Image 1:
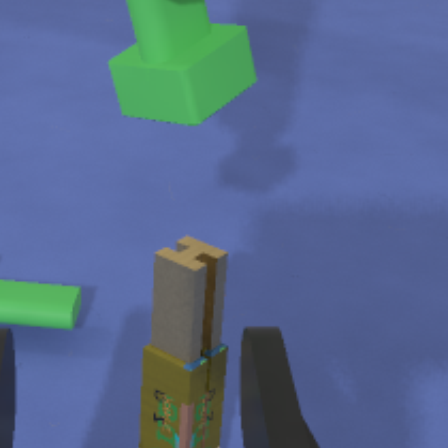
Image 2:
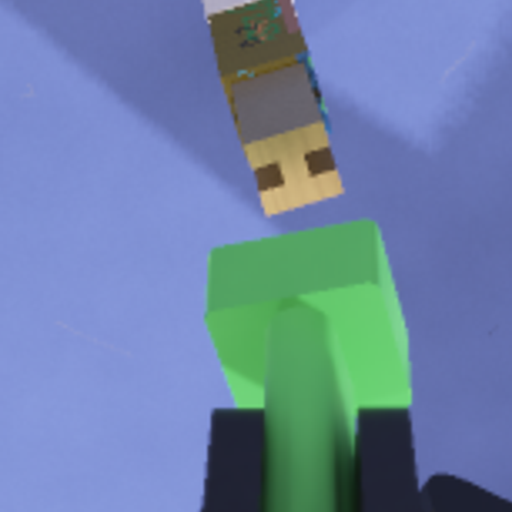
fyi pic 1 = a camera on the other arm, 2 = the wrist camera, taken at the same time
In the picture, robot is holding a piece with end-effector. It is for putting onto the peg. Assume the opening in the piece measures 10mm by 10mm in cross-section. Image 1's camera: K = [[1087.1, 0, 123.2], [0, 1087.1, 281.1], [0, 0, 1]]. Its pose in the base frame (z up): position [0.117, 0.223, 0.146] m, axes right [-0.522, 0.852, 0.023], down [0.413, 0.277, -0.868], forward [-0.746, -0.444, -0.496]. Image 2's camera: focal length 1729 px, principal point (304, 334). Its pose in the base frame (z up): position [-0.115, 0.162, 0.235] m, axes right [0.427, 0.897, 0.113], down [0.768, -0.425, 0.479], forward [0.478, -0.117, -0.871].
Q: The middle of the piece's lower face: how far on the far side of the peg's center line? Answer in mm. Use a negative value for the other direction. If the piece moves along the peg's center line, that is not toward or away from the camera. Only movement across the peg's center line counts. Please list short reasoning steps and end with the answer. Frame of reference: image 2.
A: Image 2: leading end at (310, 294), peg at (294, 169)
Image 1: leading end at (189, 98), peg at (191, 252)
Let g be the gap along the axis, d the offset away from image 2's camera, and s the offset to the right in image 2
s ≈ -1.8 mm
In image 2 it looks 12.4 mm out along the axis: 0.41 g + 0.91 d + 0.01 s = 12.4
In image 1 it looks 25.4 mm out along the axis: 0.88 g - 0.37 d - 0.3 s = 25.4
Solving: g = 28.6 mm, d = 0.8 mm
So: 0.8
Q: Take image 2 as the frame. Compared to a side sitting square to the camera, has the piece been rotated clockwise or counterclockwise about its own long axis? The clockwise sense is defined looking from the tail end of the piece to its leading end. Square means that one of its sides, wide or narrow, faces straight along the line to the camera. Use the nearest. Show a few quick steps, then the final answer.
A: Across its leading end, its midline runs from (228, 309) to (393, 279)
Square to the camera, that would run from (225, 294) to (394, 293)
So it's rolled about 13° counterclockwise
So: Counterclockwise
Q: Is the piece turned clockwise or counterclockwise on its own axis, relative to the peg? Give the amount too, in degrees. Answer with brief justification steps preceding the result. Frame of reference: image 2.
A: Across its leading end, its midline runs from (228, 309) to (393, 279)
Matched to the peg, that would run from (228, 310) to (392, 278)
So it's rolled about 1° clockwise
So: Clockwise, 1 degree
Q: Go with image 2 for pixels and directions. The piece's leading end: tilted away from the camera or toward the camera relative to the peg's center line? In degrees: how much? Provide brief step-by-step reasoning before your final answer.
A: Leading end at (310, 294)
20 mm back along its center line: (310, 440)
If it were straight, that would be at (335, 396)
The difference has a component of 40.8 px away from the camera
At about 9.36 px/mm, that's 40.8 / 9.36 = 4.4 mm
Its tail end leans asin(4.4 / 20) = 13° that way, so its leading end points toward the camera
So: Toward, 13 degrees
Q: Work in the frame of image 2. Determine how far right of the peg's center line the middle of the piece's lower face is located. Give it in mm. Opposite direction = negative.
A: -1.8
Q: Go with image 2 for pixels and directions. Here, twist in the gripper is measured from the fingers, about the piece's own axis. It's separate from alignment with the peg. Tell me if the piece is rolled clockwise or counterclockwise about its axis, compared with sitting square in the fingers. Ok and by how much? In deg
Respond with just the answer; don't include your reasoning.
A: Counterclockwise, 13 degrees
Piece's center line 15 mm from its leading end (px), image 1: (169, 12)
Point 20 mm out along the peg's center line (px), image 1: (197, 148)
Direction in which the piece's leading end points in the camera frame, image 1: [0.25, 0.82, 0.52]
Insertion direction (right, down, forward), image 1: [-0.02, 0.87, 0.50]
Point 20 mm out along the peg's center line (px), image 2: (315, 245)
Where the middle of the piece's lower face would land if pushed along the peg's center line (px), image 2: (281, 179)
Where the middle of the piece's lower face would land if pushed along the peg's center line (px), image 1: (180, 250)
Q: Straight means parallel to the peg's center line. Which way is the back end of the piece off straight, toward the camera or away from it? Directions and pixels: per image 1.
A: Toward the camera, by 4°.
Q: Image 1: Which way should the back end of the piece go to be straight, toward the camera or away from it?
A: Away from the camera, by 4°.
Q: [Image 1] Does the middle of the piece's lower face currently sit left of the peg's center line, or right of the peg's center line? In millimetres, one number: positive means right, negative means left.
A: -1.9
